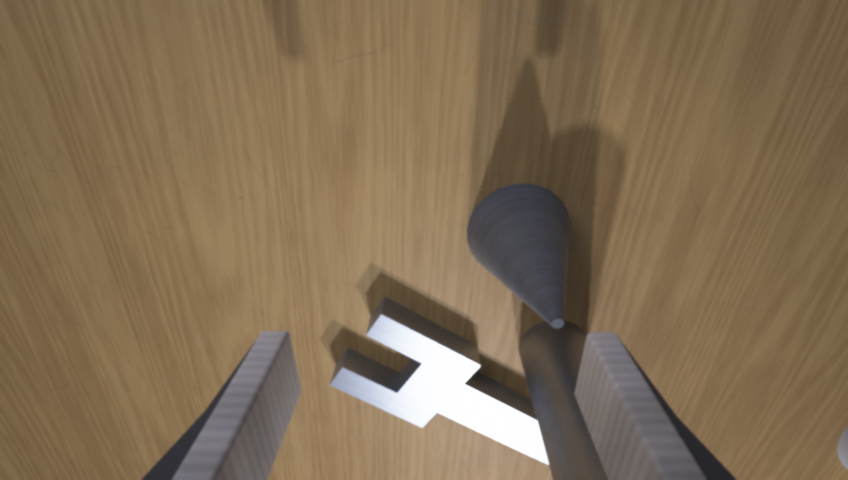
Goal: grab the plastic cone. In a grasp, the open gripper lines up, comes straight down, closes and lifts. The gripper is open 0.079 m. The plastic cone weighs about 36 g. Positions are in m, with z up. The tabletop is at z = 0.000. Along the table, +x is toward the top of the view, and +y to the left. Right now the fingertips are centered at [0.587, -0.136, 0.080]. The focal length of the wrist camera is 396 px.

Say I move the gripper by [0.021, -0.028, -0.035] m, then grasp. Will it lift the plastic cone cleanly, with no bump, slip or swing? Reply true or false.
false

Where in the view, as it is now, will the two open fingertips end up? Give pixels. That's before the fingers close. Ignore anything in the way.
[404, 241] and [643, 240]

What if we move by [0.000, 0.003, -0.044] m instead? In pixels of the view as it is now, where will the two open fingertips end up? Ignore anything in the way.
[325, 279] and [534, 279]

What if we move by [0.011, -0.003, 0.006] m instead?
[294, 348] and [607, 350]

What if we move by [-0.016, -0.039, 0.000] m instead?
[434, 405] and [706, 408]

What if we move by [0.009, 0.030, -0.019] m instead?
[217, 293] and [467, 294]

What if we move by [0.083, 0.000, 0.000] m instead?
[233, 30] and [659, 22]

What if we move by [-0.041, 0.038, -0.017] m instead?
[225, 411] and [439, 414]

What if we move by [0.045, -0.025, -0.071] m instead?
[401, 146] and [606, 144]

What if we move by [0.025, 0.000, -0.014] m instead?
[300, 260] and [580, 260]
